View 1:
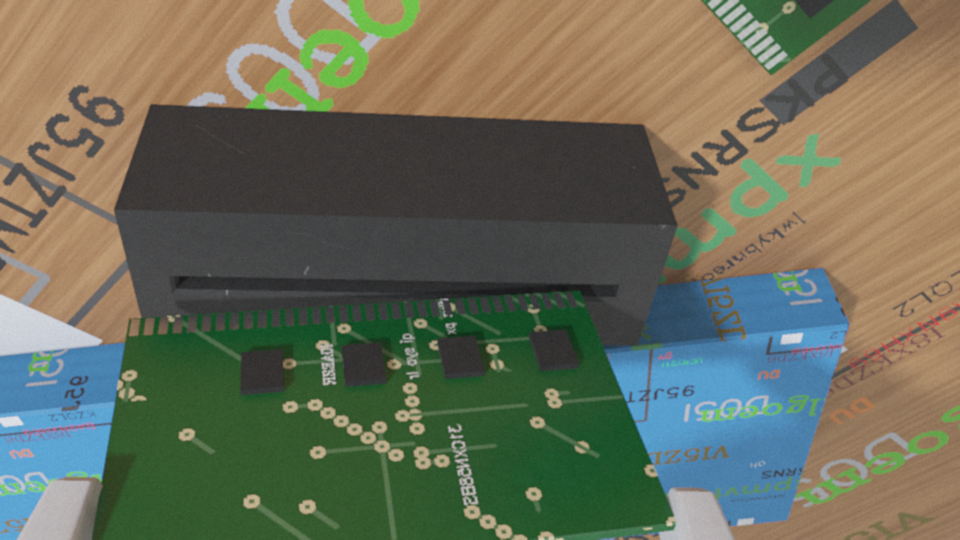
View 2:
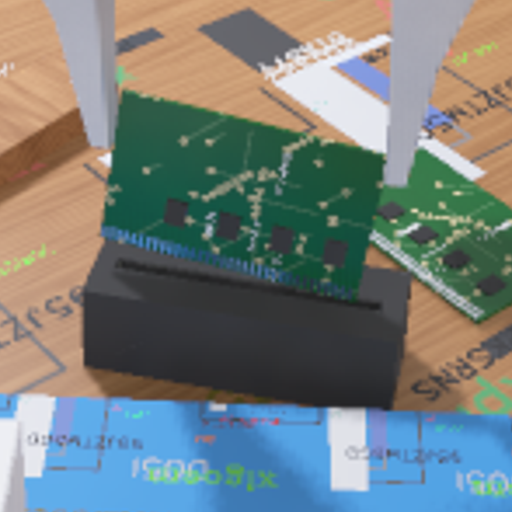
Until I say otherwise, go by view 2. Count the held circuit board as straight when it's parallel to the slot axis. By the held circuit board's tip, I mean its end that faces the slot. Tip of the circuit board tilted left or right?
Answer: Left
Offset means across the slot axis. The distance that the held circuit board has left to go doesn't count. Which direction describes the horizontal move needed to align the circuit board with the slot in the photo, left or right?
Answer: Right
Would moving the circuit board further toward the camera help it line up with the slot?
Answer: Yes
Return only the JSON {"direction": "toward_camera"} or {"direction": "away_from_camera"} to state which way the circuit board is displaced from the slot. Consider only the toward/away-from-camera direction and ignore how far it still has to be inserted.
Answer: {"direction": "away_from_camera"}
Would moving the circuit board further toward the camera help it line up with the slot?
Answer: Yes
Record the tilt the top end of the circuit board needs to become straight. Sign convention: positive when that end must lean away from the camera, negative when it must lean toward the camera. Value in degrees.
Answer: -4°
